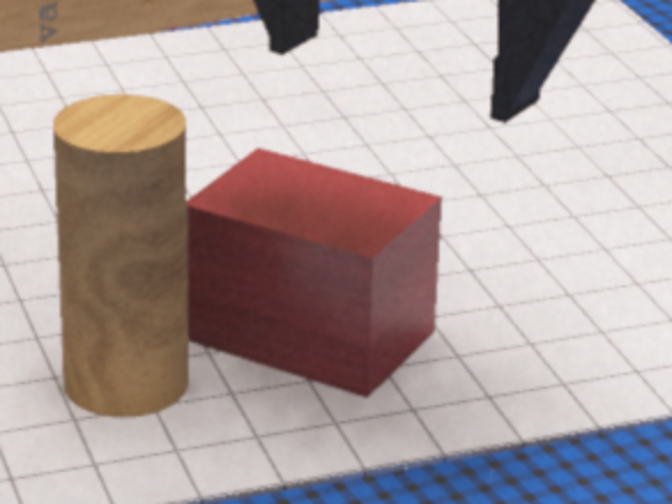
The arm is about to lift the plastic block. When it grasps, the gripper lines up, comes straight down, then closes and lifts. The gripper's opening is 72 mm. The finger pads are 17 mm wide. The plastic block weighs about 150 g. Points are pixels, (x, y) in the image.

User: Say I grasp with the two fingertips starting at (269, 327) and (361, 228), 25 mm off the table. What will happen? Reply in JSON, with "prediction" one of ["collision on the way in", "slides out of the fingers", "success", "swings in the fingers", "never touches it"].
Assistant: {"prediction": "success"}
